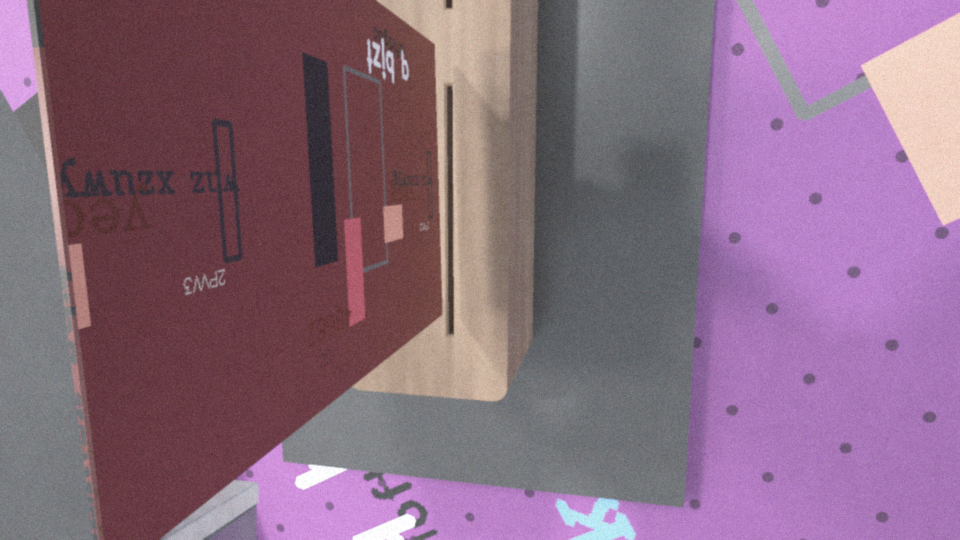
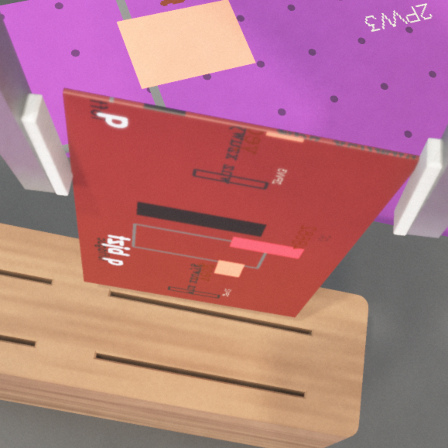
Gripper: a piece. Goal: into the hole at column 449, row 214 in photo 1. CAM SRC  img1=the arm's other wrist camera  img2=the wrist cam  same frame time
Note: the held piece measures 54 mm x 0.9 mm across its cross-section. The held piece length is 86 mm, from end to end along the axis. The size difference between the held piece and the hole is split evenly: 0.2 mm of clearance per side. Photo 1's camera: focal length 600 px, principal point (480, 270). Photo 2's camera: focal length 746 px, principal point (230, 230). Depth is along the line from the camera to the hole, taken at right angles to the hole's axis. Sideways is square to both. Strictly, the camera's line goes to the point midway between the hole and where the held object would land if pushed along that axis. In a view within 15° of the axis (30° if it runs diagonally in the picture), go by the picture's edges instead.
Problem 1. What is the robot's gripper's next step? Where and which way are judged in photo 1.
Shift the piece 6.6 mm down in the image and 0.8 mm away from the camera. Then guide it straight in.
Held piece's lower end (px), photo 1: (437, 183)
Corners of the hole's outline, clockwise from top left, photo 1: (446, 90), (452, 89), (453, 330), (447, 330)
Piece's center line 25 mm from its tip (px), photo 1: (393, 185)
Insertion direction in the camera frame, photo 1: [0.22, -0.15, 0.96]
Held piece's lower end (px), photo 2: (190, 298)
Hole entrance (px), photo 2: (212, 312)
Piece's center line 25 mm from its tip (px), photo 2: (201, 264)
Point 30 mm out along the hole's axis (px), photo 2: (229, 275)
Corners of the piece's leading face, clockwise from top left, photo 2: (90, 279), (289, 313), (289, 316), (89, 282)
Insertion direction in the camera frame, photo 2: [-0.15, 0.38, 0.91]
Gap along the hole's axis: 9.0 mm
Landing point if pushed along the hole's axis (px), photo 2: (187, 308)
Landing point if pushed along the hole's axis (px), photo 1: (448, 183)
